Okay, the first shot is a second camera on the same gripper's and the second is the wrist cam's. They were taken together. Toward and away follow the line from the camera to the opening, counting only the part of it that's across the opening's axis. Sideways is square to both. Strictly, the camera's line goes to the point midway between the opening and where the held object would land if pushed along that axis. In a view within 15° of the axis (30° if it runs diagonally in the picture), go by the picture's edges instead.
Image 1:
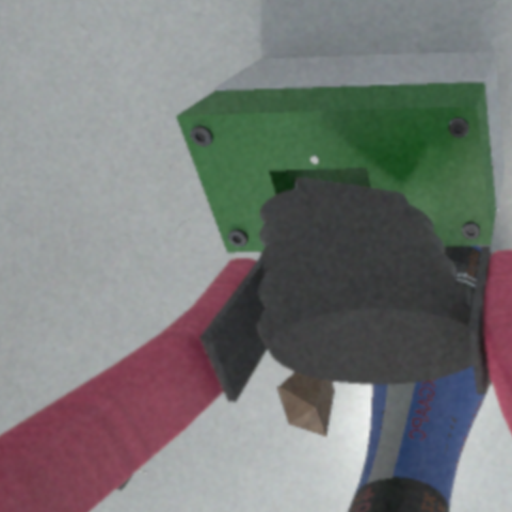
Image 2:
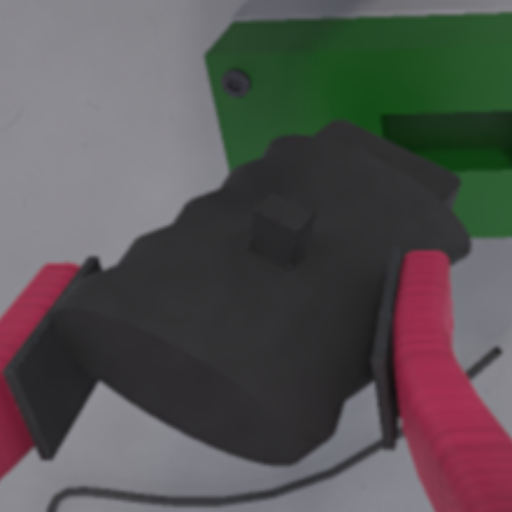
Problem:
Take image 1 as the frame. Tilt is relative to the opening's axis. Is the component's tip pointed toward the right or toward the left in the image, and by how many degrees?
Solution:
Toward the left, 16°
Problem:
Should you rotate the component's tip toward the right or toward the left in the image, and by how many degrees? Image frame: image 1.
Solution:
Toward the right, 16°
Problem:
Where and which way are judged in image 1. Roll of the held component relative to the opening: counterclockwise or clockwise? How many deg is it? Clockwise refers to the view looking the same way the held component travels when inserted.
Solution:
clockwise, 20°
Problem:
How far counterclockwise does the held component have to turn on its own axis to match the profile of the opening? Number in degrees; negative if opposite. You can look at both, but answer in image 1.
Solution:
20
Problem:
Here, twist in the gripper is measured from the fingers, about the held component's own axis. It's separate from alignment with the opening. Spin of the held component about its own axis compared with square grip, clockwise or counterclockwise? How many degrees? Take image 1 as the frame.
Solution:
clockwise, 20°
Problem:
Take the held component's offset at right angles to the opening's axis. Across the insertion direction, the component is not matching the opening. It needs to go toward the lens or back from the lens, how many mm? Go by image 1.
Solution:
Back from the lens, 7 mm.
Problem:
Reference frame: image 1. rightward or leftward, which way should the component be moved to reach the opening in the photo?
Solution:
leftward
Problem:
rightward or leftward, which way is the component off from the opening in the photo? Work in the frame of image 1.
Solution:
rightward
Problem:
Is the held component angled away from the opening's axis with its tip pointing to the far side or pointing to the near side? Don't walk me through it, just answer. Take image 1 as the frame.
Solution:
far side
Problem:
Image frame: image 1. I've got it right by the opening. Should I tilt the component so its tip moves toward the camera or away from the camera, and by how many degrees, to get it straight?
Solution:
Tip toward the camera, 15°
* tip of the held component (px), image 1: (347, 204)
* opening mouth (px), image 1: (322, 190)
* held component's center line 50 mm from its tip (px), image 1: (373, 299)
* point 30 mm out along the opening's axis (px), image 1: (285, 242)
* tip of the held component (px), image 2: (395, 172)
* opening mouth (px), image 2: (450, 142)
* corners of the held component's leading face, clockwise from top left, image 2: (346, 120), (459, 176), (443, 222), (335, 168)
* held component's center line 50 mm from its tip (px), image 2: (247, 315)
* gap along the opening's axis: 11 mm
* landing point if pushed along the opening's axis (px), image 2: (400, 148)
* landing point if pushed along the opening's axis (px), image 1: (358, 186)
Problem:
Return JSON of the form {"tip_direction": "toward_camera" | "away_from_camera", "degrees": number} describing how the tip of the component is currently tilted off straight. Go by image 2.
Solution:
{"tip_direction": "toward_camera", "degrees": 5}
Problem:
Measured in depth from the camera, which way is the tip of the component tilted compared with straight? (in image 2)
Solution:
Toward the camera
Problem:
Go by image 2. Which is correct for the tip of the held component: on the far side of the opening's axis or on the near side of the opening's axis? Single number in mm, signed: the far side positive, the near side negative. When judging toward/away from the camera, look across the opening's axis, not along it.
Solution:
3
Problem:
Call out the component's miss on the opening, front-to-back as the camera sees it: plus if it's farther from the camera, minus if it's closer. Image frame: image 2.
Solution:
+3 mm
